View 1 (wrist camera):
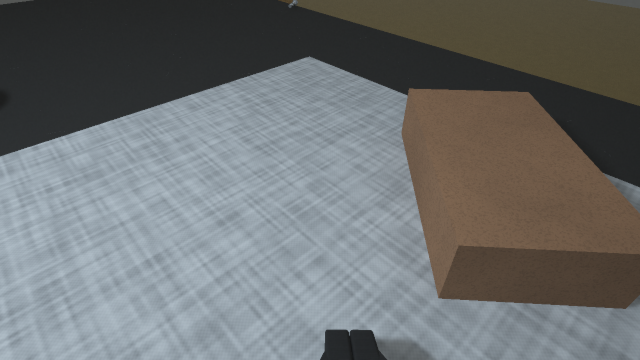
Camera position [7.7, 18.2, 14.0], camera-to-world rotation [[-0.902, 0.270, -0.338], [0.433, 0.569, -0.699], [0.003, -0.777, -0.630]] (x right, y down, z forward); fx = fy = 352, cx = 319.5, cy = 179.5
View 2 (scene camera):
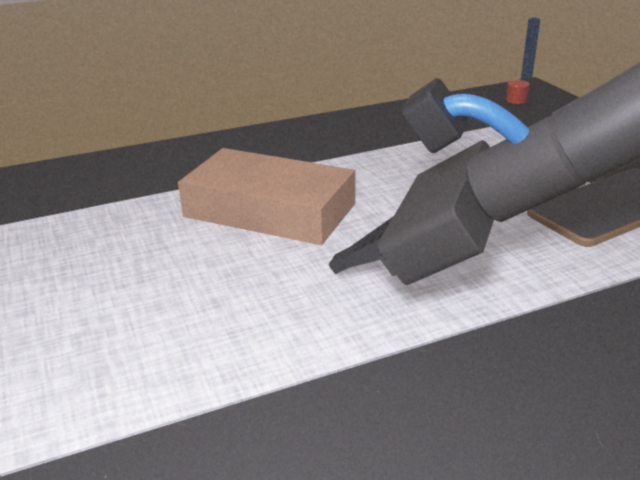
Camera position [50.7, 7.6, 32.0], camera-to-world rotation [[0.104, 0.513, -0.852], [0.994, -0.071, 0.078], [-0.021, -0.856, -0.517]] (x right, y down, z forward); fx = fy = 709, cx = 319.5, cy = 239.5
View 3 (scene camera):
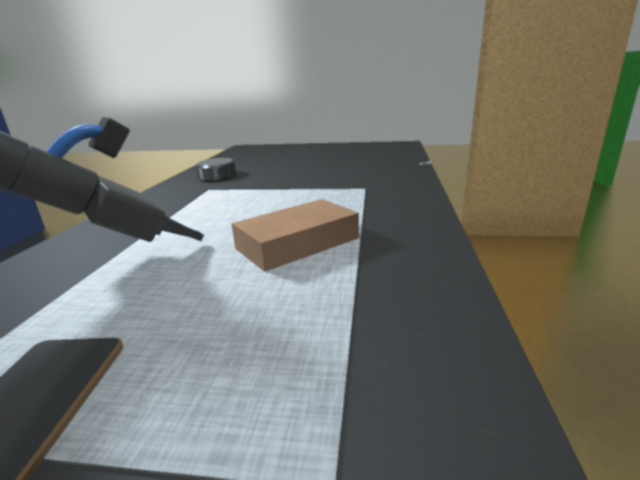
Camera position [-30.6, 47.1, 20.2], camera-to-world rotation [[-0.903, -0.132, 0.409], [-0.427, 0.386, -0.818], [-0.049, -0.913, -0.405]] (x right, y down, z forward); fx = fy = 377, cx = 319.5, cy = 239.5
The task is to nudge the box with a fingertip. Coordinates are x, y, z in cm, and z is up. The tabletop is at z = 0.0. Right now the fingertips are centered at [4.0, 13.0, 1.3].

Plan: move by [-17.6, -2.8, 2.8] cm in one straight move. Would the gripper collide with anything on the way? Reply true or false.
true

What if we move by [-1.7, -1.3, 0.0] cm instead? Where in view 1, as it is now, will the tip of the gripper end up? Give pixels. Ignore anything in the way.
[370, 296]

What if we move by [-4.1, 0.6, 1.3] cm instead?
[456, 292]

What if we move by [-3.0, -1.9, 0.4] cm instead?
[389, 269]

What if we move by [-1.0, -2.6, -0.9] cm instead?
[338, 289]

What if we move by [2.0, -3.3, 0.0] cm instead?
[268, 291]

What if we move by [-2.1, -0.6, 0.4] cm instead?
[388, 302]

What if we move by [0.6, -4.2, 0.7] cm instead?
[290, 254]
